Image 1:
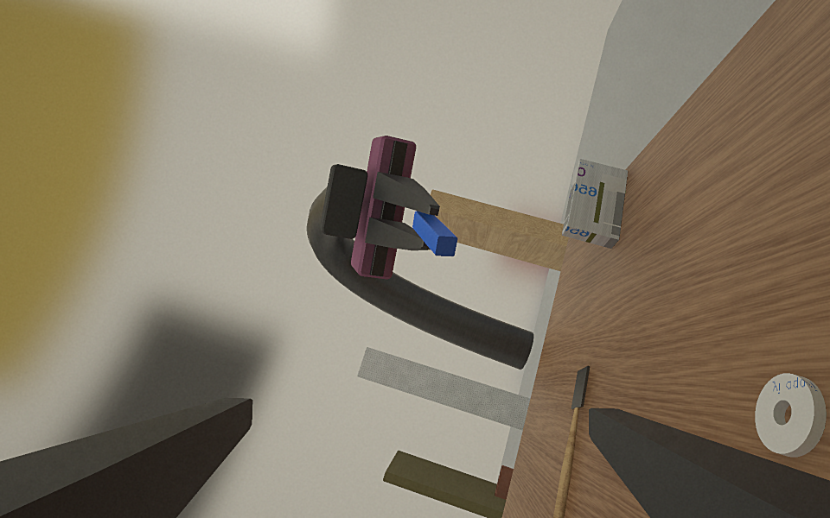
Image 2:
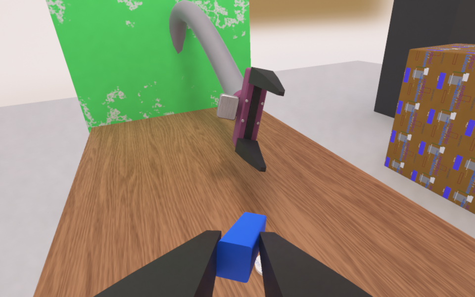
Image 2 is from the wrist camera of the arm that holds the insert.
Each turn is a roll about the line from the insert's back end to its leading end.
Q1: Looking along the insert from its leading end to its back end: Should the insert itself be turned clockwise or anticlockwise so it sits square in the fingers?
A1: Clockwise
